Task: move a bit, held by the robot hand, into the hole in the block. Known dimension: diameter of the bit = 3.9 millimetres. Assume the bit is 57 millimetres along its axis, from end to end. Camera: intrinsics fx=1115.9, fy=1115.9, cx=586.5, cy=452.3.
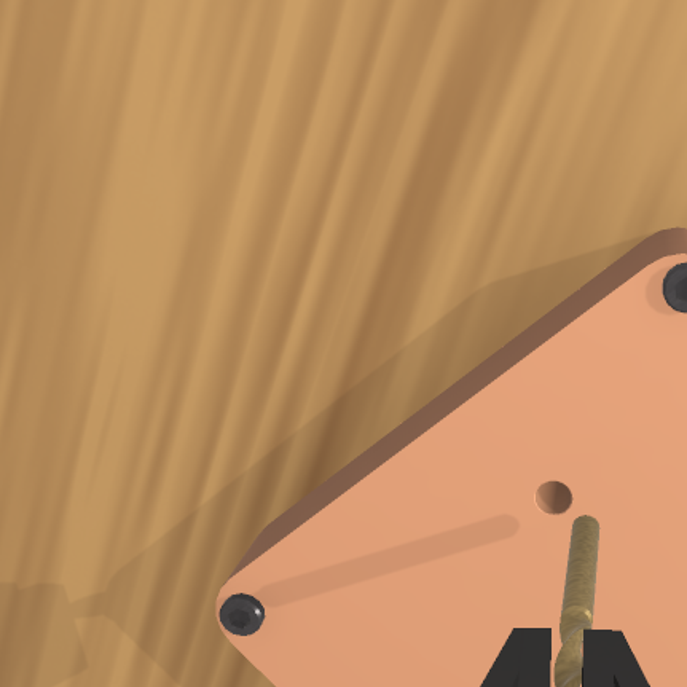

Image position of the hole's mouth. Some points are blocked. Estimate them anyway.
[553, 498]

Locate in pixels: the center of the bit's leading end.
[586, 526]

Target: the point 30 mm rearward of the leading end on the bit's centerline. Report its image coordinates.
[574, 640]

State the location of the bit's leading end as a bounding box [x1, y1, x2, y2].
[572, 514, 599, 538]

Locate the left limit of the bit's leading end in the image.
[572, 524]

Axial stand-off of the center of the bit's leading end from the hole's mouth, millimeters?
8.5 mm

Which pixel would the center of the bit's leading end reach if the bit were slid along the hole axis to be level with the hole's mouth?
[588, 501]

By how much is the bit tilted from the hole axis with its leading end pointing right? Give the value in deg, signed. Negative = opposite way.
0

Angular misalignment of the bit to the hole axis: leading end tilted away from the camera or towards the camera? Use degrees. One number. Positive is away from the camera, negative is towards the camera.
0
